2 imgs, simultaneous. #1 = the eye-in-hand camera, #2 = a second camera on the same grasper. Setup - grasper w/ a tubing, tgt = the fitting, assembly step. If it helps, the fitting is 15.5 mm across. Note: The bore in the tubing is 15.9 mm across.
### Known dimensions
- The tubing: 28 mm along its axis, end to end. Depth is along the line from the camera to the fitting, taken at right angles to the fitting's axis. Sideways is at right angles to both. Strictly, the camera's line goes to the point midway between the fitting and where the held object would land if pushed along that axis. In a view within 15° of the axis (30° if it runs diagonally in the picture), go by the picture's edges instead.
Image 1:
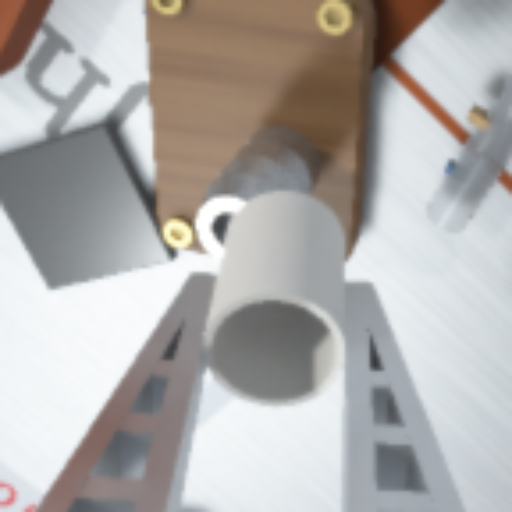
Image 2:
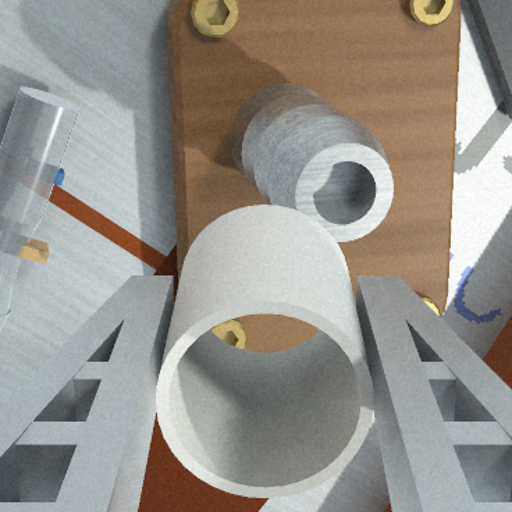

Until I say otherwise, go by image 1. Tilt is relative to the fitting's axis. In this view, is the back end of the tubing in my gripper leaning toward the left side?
No

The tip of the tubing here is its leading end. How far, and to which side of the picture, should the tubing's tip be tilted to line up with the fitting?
12° to the right

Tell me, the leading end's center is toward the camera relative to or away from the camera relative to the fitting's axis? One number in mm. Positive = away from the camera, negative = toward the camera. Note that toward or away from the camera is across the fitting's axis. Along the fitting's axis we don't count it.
-11

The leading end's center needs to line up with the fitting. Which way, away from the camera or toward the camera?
away

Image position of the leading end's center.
x=285, y=242

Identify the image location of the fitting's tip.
x=232, y=231

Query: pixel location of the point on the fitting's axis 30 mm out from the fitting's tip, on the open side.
x=161, y=326

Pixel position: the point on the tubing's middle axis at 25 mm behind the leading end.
x=275, y=338

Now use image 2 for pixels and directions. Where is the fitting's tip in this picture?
x=344, y=193

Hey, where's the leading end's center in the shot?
x=264, y=284

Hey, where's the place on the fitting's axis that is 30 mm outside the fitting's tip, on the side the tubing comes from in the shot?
x=443, y=283

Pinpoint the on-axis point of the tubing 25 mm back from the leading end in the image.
x=264, y=387

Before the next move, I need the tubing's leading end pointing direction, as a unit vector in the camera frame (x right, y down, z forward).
[0.00, -0.33, 0.95]

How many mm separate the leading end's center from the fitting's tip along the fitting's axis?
11 mm

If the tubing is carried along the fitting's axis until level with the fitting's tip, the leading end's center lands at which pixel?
x=242, y=250

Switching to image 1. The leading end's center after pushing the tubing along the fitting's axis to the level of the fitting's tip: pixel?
x=305, y=210
